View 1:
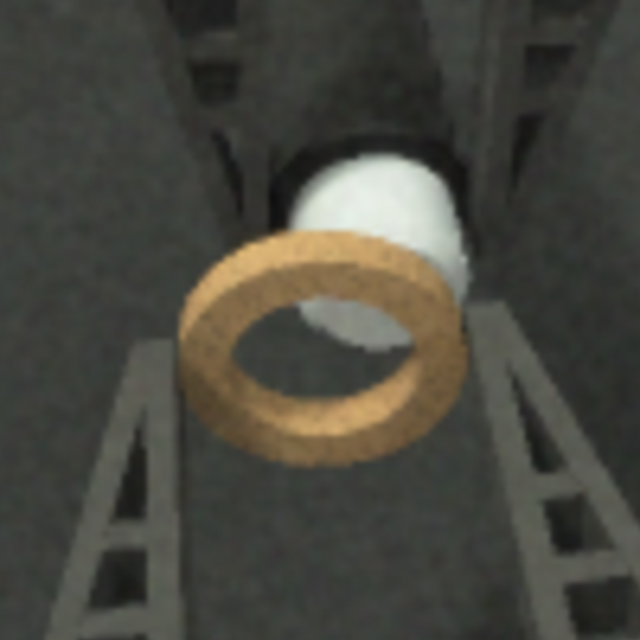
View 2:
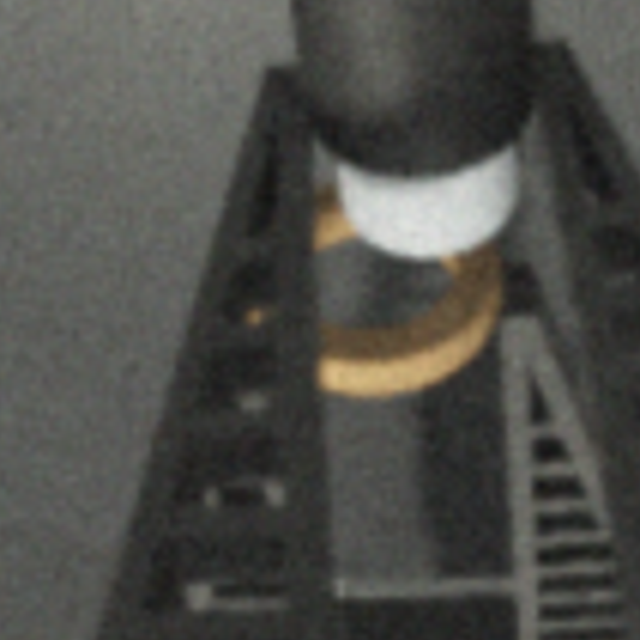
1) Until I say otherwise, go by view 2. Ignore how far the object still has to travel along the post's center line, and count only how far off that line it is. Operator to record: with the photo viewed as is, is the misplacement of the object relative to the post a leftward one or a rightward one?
Leftward
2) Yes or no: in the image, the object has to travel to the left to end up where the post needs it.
No
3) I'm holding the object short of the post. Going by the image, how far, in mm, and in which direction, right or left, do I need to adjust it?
7 mm, right
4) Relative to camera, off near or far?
Near
